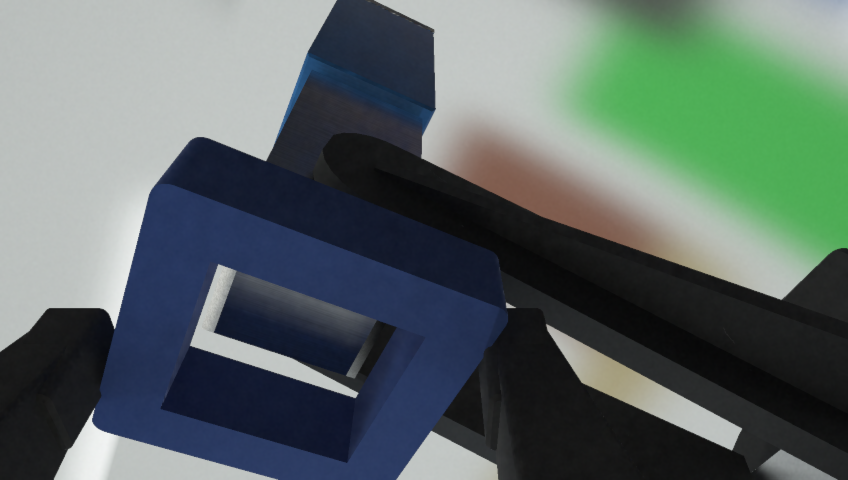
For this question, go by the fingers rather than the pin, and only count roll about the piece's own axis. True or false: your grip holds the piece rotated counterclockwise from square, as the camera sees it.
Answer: False

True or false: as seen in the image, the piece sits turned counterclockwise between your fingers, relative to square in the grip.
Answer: False
